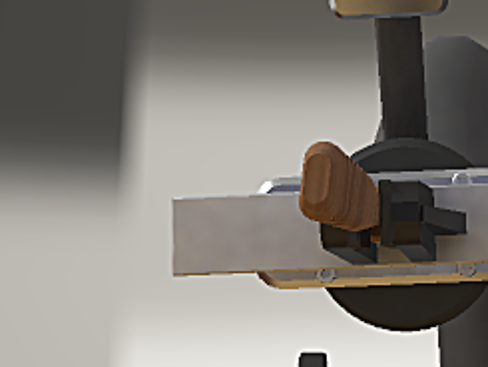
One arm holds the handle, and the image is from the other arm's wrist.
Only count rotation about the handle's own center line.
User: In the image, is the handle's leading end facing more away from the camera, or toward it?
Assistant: toward
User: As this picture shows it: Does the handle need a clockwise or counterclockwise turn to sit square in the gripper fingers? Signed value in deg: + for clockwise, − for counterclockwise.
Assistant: -9
